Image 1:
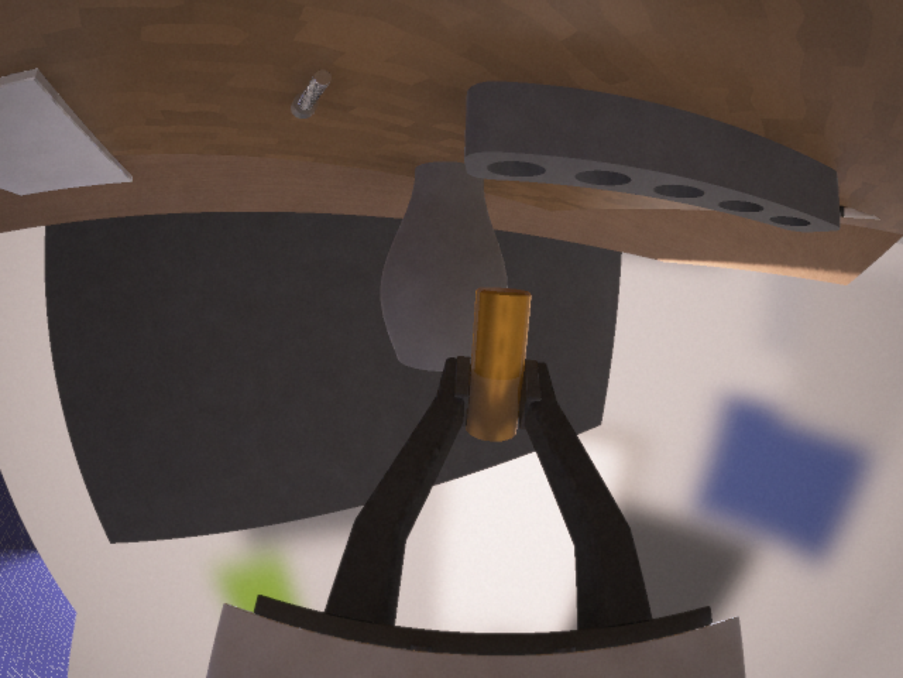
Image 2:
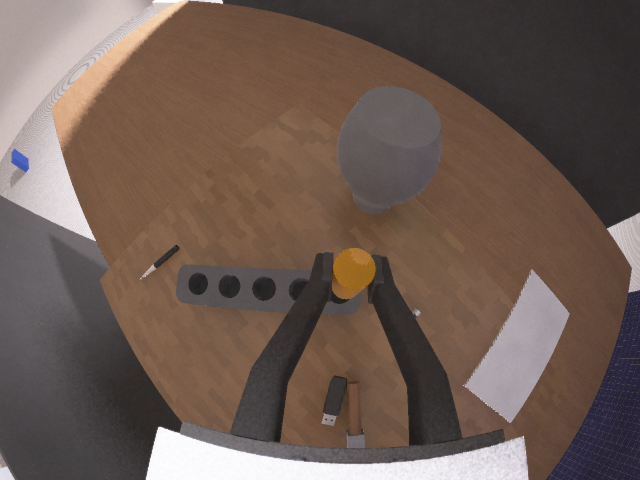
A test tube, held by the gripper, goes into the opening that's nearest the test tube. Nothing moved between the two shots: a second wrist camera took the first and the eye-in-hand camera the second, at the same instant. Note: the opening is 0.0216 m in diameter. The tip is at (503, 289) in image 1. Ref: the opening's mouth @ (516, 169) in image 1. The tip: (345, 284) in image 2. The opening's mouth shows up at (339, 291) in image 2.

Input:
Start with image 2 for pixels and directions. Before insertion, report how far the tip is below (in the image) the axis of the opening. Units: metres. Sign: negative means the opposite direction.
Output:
-0.001

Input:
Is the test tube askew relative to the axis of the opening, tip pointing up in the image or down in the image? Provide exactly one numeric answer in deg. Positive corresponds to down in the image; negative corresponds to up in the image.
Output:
2
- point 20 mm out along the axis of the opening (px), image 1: (514, 222)
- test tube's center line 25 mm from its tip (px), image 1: (498, 356)
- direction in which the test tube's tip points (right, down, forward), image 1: [0.05, -0.97, -0.22]
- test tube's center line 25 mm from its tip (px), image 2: (349, 278)
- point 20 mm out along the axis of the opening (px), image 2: (340, 289)
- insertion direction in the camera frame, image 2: [0.03, 0.28, 0.96]
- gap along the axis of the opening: 0.045 m
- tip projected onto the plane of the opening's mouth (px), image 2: (342, 290)
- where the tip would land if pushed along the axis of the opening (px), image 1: (508, 169)
